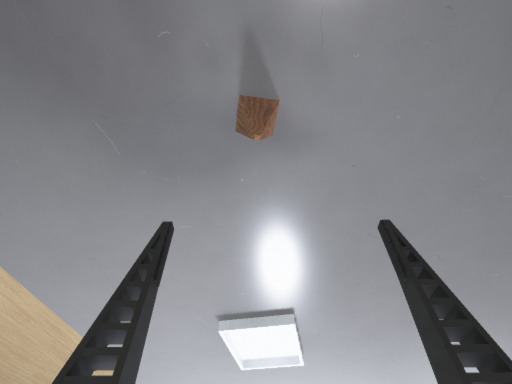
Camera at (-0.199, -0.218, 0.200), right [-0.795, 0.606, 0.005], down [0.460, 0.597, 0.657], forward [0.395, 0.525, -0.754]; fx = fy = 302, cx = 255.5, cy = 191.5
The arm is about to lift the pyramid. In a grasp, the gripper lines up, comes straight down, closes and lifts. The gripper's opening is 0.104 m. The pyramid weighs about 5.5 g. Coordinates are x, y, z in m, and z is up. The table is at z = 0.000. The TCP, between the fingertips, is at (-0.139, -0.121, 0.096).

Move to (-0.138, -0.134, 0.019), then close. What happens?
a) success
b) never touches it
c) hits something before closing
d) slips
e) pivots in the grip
a

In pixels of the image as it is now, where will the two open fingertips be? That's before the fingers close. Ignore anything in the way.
(181, 131) and (335, 130)

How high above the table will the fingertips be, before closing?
0.019 m
